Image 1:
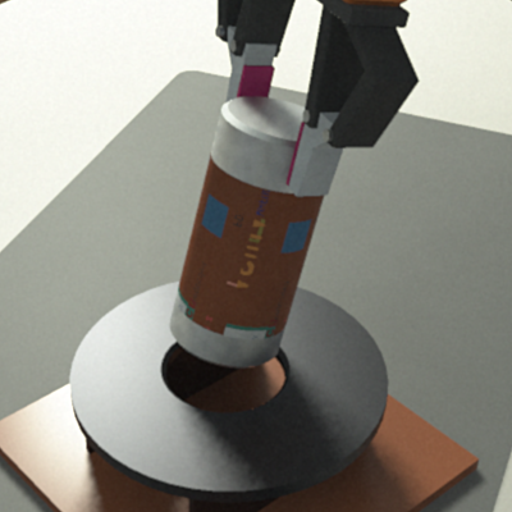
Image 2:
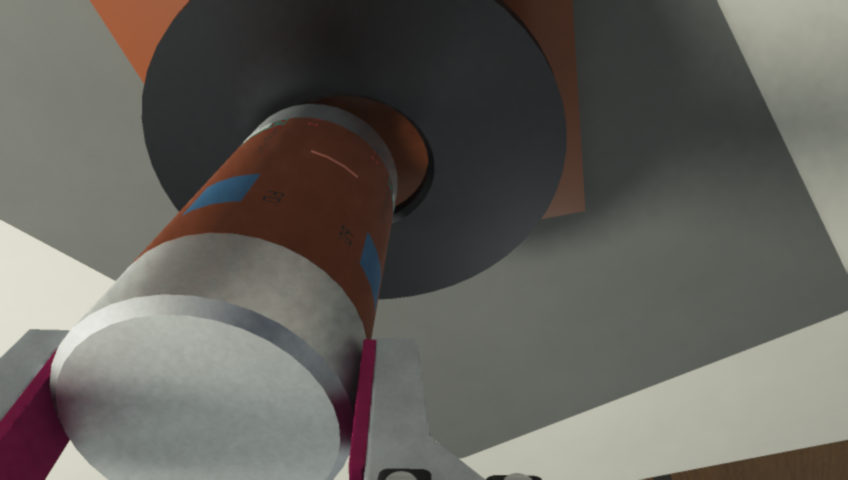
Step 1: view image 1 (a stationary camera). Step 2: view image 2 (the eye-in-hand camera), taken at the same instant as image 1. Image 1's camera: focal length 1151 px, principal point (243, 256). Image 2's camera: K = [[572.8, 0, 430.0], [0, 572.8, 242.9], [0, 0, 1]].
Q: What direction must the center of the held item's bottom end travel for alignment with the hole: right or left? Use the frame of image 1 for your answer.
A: right
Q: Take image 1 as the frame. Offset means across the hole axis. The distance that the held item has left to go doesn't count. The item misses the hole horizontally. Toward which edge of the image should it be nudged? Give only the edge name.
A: right
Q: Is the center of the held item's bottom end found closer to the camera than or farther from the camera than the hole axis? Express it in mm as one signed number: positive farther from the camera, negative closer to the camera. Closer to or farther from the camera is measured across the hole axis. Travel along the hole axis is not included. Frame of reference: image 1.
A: 9
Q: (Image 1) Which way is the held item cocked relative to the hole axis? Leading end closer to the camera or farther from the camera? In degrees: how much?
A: 9° closer
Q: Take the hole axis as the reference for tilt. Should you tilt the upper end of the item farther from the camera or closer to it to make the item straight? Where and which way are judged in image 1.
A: closer
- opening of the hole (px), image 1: (225, 367)
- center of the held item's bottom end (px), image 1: (223, 338)
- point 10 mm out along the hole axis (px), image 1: (225, 349)
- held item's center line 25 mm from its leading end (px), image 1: (237, 288)
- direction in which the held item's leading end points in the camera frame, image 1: [-0.23, 0.87, 0.44]
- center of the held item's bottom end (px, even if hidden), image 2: (321, 178)
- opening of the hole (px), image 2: (350, 168)
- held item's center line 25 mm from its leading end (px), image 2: (304, 213)
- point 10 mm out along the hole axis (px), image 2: (348, 188)
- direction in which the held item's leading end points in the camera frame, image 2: [0.02, -0.49, 0.87]
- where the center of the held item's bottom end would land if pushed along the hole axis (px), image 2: (324, 161)
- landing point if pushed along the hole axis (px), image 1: (223, 354)
